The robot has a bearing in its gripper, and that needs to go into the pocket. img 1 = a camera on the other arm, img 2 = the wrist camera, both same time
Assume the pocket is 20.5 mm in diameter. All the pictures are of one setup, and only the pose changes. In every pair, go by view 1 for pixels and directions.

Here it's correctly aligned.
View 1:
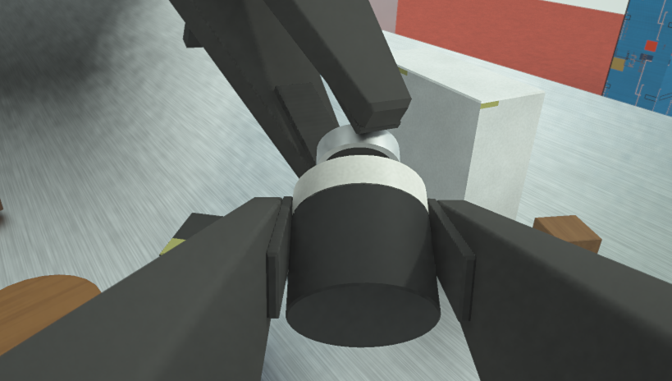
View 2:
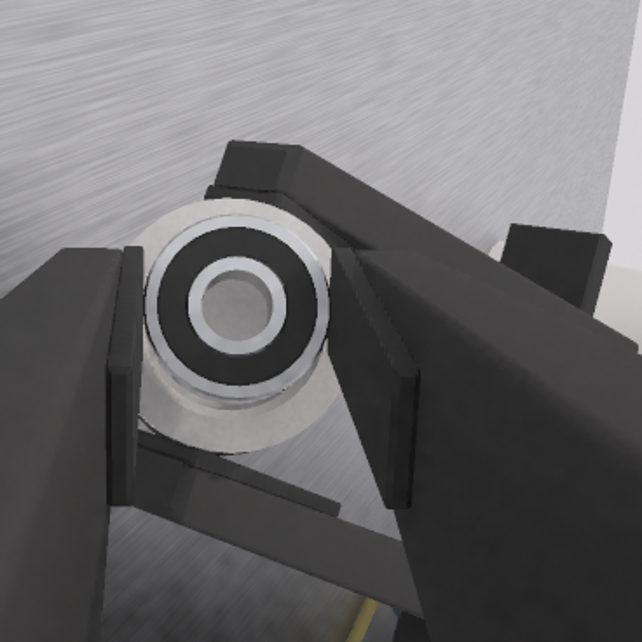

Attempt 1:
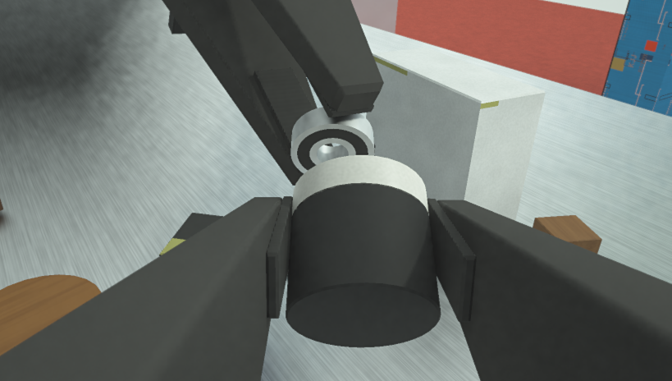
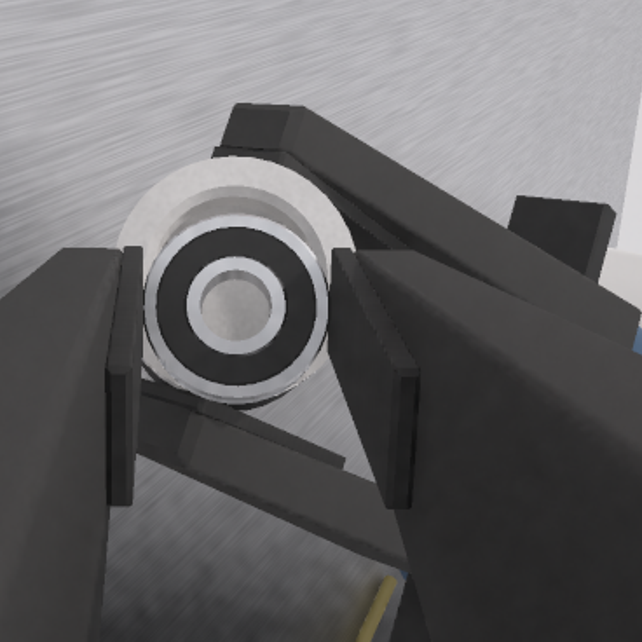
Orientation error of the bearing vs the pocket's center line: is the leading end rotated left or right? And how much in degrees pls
Right, 1°
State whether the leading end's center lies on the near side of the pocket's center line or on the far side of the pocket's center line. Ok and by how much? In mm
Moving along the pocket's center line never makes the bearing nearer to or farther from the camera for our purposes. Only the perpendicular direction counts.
Near side, 1.8 mm
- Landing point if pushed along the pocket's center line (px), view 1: (332,193)
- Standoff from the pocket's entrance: 11.8 mm

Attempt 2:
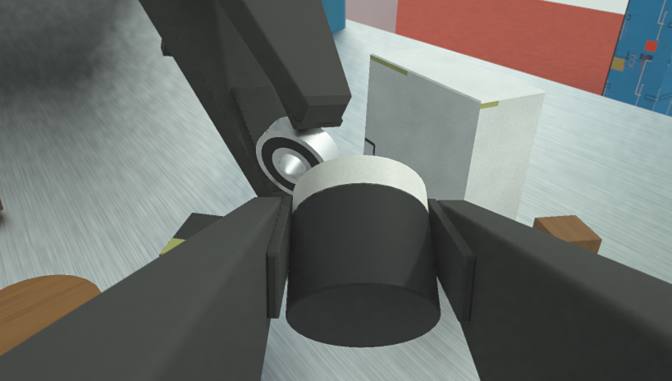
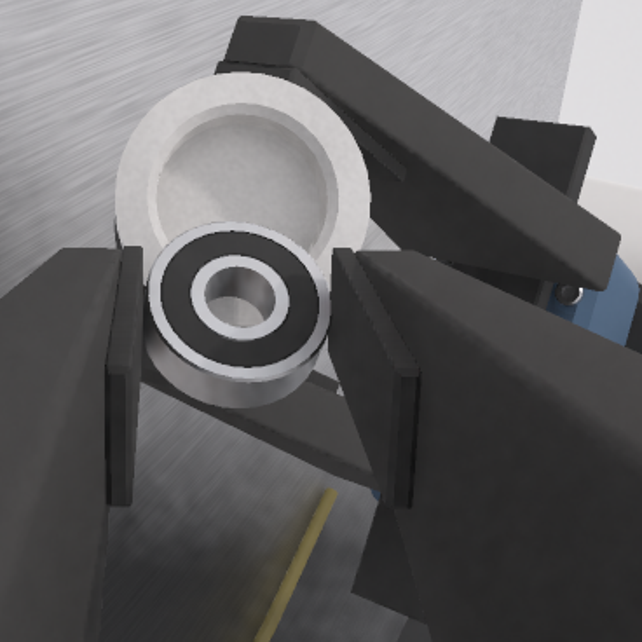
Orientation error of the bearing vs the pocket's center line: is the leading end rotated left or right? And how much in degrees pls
Left, 27°
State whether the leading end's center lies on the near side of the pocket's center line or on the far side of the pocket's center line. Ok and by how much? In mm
Near side, 2.8 mm
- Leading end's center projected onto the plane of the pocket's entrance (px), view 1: (291,189)
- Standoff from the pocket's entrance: 6.6 mm

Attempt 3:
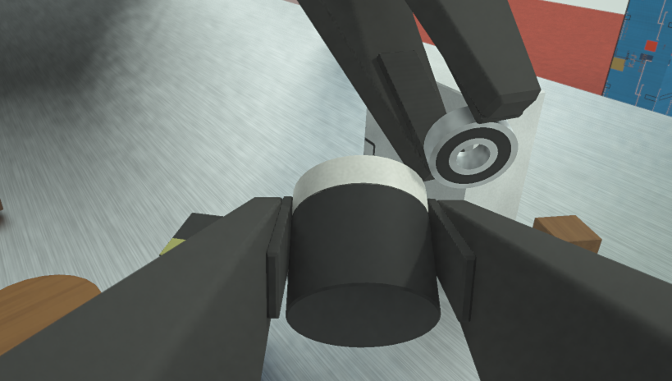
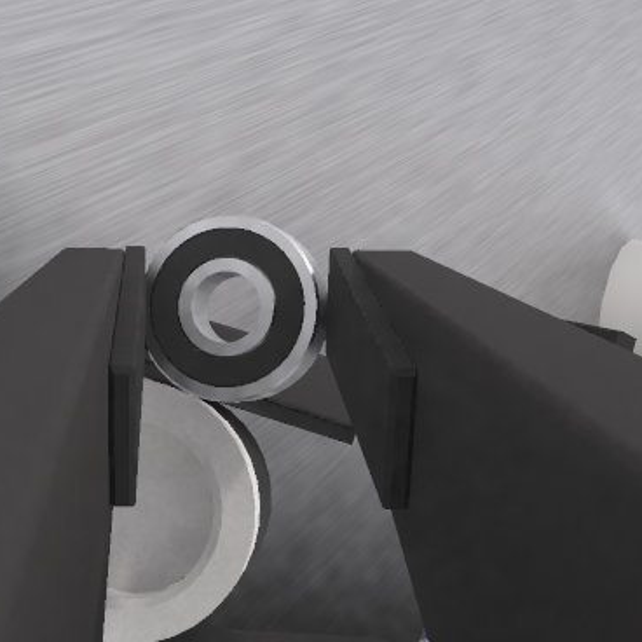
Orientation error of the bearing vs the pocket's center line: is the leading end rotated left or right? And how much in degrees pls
Right, 6°
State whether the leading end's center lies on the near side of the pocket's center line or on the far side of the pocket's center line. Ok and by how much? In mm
Near side, 1.0 mm
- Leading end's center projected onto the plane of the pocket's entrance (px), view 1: (478,182)
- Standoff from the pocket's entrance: 7.3 mm

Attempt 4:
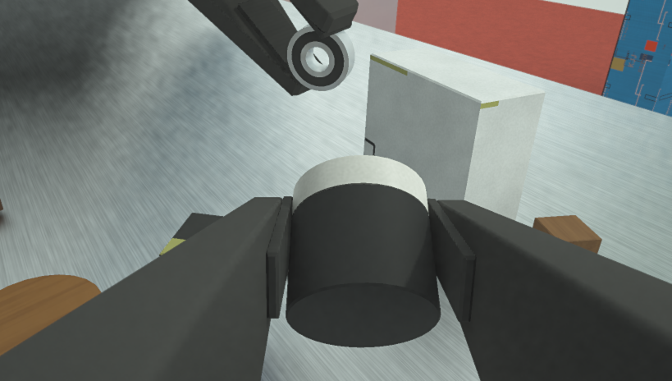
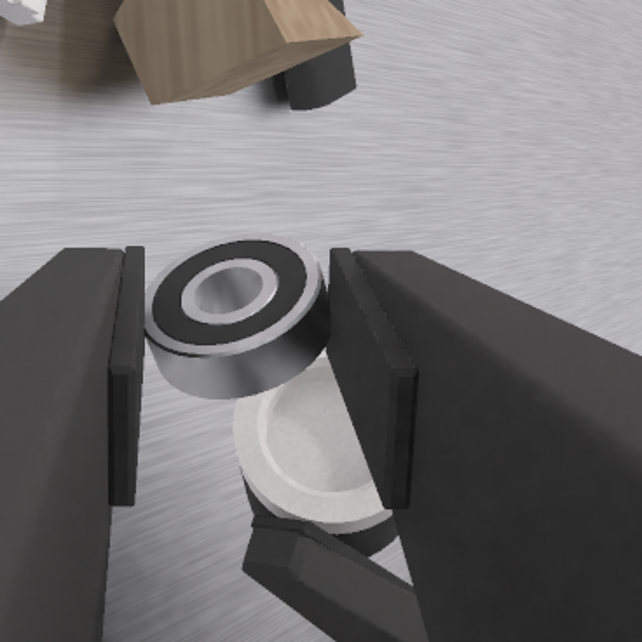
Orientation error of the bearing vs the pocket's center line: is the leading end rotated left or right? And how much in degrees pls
Left, 20°
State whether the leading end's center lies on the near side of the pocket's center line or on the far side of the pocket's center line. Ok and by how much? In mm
Far side, 6.5 mm
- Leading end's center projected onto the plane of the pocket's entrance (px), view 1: (311,214)
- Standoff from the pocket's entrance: 56.5 mm
